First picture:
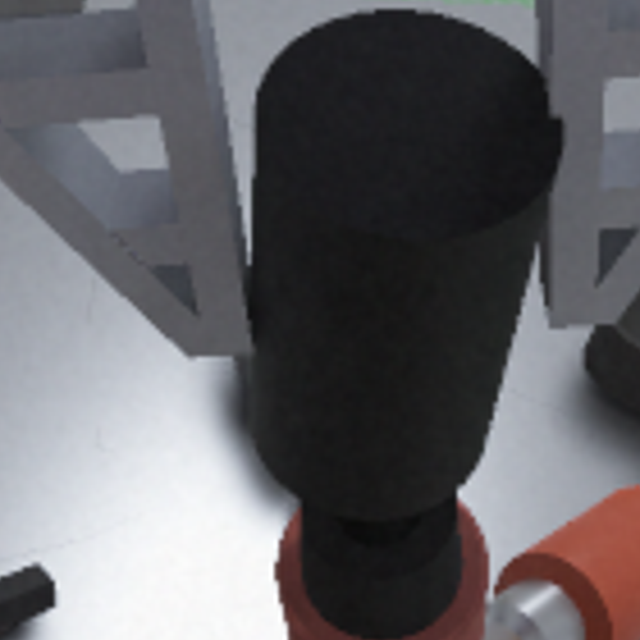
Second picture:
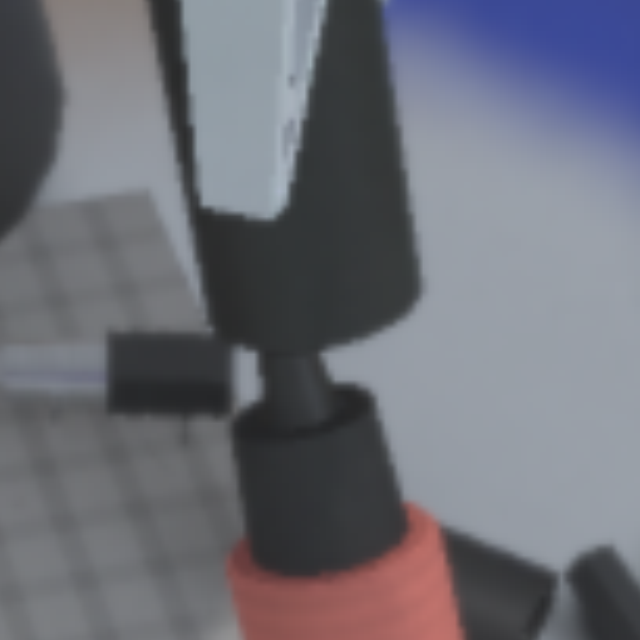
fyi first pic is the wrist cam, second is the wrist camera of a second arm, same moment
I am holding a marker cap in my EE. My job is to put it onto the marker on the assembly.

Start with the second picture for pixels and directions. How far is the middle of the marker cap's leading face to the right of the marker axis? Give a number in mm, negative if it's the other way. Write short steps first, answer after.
Leading end at (314, 304), marker at (281, 324)
Gap along the axis ≈ 1.3 mm
Pushed straight on, it lands at (317, 318)
Its miss has a component of 36.6 px to the right
Scale that way ≈ 12.69 px/mm
Offset = 36.6 / 12.69 = 2.9 mm
=> +2.9
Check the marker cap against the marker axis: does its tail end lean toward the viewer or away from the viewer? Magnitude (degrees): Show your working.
Leading end at (314, 304)
10 mm back along its center line: (295, 189)
If it were straight, that would be at (288, 185)
The difference has a component of 4.6 px toward the viewer
At about 3.59 px/mm, that's 4.6 / 3.59 = 1.3 mm
Its tail end leans asin(1.3 / 10) = 7° that way, so its leading end points away from the viewer
=> 7 deg toward
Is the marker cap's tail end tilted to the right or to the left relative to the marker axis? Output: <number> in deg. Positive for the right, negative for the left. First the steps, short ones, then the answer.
Leading end at (314, 304)
10 mm back along its center line: (295, 189)
If it were straight, that would be at (288, 185)
The difference has a component of 5.4 px to the right
At about 13.0 px/mm, that's 5.4 / 13.0 = 0.4 mm
Its tail end leans asin(0.4 / 10) = 2° that way, so its leading end points to the left
=> +2
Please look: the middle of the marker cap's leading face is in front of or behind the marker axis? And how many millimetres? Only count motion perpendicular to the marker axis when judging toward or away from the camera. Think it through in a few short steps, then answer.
The second picture: leading end at (314, 304), marker at (281, 324)
The first picture: leading end at (369, 416), marker at (375, 461)
Let g be the gap along the axis, d the offset away from the second picture's camera, and s the offset to the right in the second picture
s ≈ 2.9 mm
In the second picture it looks 1.0 mm out along the axis: 0.95 g + 0.32 d = 1.0
In the first picture it looks -0.2 mm across the axis (right is positive): -0.95 d - 0.3 s = -0.2
Solving: g = 1.3 mm, d = -0.7 mm
=> 0.7 mm in front
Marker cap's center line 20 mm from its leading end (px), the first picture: (393, 241)
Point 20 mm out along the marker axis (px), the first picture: (366, 315)
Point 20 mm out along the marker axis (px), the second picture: (228, 85)
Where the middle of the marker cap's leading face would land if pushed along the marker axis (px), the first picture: (369, 424)
